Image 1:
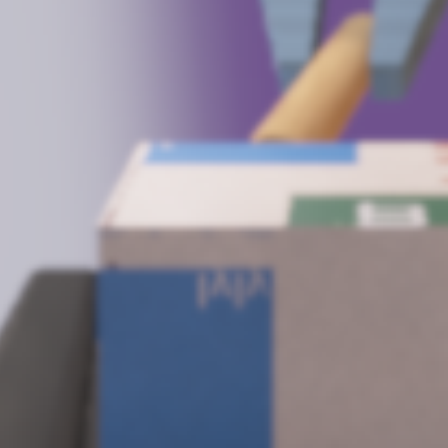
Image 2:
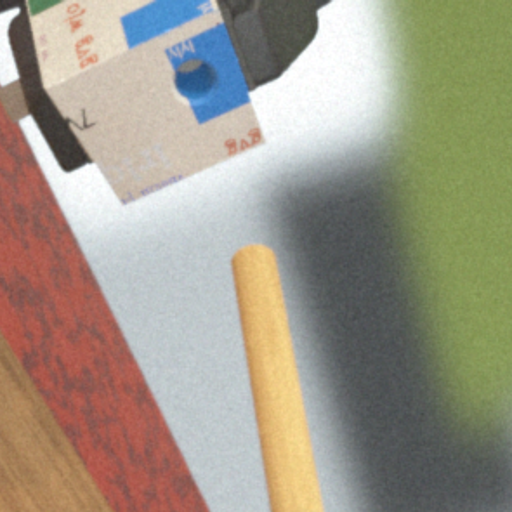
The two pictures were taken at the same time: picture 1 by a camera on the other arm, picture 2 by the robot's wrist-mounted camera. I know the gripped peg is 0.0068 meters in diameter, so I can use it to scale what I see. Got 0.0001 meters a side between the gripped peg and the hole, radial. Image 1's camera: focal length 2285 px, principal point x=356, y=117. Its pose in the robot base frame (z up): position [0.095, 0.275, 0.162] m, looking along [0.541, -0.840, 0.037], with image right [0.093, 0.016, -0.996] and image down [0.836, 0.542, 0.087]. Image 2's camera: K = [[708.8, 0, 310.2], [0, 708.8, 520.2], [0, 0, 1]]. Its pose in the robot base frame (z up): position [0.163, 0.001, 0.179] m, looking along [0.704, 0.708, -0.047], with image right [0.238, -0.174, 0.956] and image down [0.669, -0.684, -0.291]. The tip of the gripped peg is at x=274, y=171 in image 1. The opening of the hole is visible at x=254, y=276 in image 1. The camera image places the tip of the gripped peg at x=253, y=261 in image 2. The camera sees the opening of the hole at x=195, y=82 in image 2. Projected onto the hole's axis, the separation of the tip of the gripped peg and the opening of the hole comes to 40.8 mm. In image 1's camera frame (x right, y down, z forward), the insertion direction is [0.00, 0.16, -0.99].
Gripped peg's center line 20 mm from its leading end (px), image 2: x=272, y=371
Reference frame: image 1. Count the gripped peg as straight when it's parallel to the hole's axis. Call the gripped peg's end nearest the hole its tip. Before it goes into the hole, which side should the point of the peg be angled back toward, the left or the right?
It should be angled back toward the right.
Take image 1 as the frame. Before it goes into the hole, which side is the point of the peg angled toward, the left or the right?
It's angled toward the left.
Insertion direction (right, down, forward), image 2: [-0.27, -0.89, 0.37]
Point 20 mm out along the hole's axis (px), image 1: x=265, y=218
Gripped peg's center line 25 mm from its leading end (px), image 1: x=310, y=119
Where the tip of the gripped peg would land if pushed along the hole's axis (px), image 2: x=195, y=83
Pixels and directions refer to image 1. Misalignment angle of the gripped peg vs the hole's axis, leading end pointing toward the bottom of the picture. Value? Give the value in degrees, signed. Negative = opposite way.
1
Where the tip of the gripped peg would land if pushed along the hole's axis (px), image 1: x=254, y=277
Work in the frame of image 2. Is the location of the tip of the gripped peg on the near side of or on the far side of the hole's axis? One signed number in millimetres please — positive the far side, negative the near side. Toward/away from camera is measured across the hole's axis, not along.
0.1
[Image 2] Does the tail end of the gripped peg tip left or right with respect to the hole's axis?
Left
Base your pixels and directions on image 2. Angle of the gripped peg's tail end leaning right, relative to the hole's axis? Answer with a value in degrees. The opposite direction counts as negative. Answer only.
-6
